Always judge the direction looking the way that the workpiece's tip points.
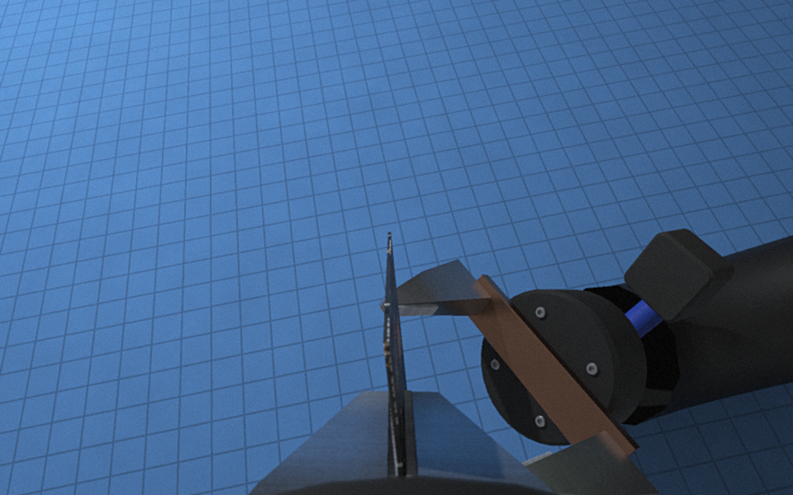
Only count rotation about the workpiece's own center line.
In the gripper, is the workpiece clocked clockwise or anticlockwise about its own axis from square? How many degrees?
anticlockwise, 7°
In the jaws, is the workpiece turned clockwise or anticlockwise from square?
anticlockwise
